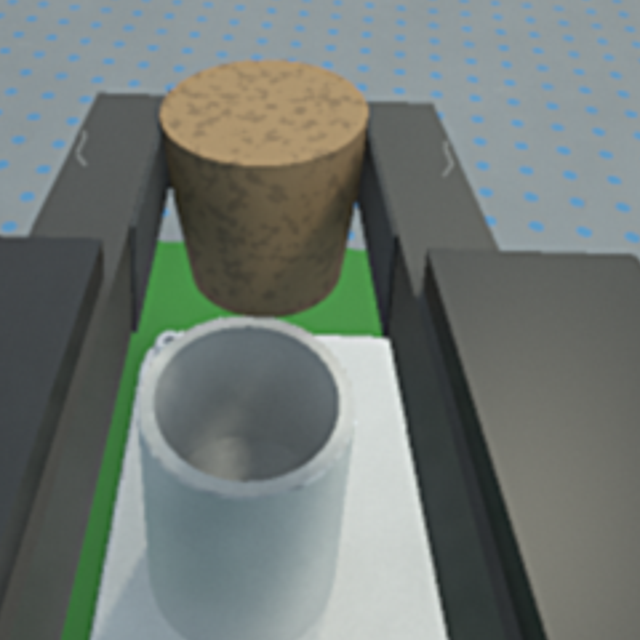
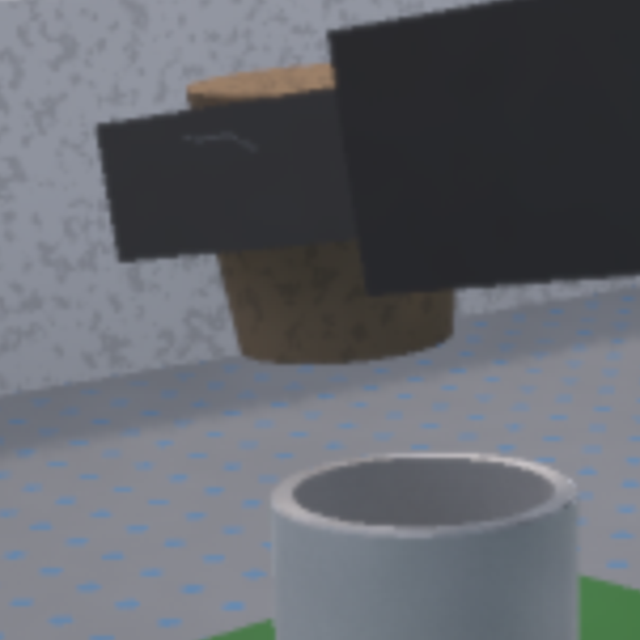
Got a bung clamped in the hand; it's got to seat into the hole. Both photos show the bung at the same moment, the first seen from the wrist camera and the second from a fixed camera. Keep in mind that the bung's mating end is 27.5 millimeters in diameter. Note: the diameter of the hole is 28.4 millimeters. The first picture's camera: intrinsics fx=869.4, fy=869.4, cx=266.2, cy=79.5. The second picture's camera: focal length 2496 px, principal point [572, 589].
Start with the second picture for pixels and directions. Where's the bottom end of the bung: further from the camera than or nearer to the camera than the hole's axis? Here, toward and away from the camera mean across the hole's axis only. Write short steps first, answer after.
The second picture: leading end at [346, 340], hole at [423, 490]
The first picture: leading end at [266, 264], hole at [247, 396]
Let g be the gap along the axis, d the offset away from the second picture's camera, and s the offset to the right in the second picture
s ≈ -8.0 mm
In the second picture it looks 16.7 mm out along the axis: 0.96 g + 0.26 d = 16.7
In the first picture it looks 2.4 mm across the axis (right is positive): 0.7 d + 0.71 s = 2.4
Solving: g = 14.3 mm, d = 11.5 mm
Answer: Further

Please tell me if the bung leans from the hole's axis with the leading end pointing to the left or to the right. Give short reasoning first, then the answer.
Leading end at [346, 340]
20 mm back along its center line: [329, 159]
If it were straight, that would be at [341, 158]
The difference has a component of 11.3 px to the left
At about 9.28 px/mm, that's 11.3 / 9.28 = 1.2 mm
Its top leans asin(1.2 / 20) = 3° that way, so its leading end points to the right
Answer: Right
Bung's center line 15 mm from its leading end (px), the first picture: [265, 186]
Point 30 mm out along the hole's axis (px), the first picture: [251, 248]
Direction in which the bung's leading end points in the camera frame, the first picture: [0.01, 0.88, 0.48]
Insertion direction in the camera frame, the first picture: [-0.03, 0.85, 0.52]
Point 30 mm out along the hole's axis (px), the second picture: [417, 213]
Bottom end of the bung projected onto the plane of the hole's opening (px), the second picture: [350, 465]
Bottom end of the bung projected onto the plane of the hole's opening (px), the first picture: [263, 328]

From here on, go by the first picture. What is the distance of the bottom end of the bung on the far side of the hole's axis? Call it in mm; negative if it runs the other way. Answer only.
13.8

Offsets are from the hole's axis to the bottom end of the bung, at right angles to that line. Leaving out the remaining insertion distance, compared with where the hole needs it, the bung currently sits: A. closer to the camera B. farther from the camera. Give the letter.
B

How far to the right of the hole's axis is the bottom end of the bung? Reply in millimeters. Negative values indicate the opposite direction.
2.2

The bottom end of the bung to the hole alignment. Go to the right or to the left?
Left
